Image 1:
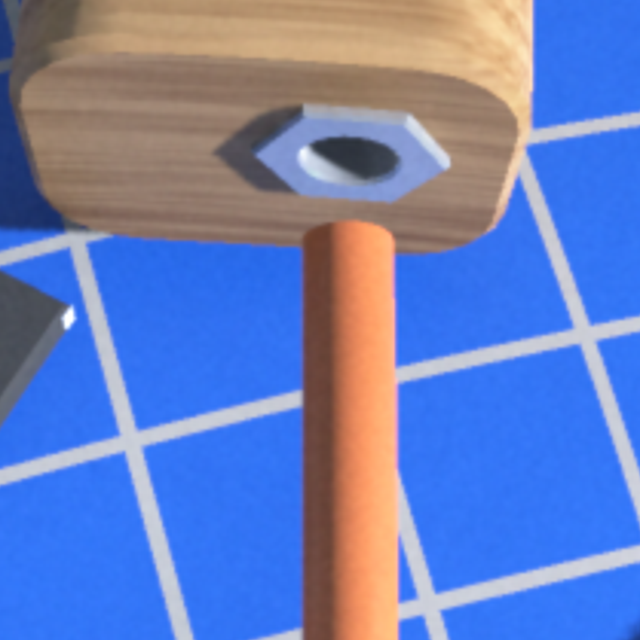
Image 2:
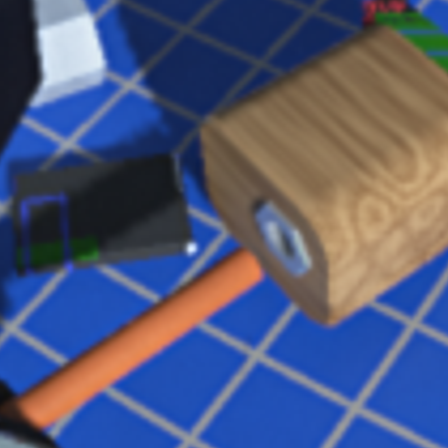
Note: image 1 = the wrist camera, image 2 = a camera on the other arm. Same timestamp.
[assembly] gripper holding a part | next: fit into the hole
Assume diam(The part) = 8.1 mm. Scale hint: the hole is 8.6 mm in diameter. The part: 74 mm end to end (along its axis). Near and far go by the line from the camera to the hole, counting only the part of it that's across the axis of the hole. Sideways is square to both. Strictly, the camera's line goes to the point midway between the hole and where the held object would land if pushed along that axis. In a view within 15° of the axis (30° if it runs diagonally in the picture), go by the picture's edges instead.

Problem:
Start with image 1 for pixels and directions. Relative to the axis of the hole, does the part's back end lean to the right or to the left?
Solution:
Right
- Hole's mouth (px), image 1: [350, 161]
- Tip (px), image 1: [347, 241]
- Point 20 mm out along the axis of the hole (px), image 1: [338, 358]
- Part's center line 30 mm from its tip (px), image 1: [350, 557]
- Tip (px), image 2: [249, 263]
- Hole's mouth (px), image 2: [280, 241]
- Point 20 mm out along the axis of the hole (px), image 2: [200, 290]
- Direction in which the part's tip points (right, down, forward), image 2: [0.71, -0.44, 0.55]
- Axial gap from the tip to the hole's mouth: 8 mm
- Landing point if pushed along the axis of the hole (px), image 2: [280, 243]
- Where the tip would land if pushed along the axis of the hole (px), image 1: [352, 165]

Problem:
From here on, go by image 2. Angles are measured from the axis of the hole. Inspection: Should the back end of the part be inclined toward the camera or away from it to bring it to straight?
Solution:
The back end should be inclined 2.6° away from the camera.

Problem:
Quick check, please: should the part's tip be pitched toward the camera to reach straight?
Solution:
Yes
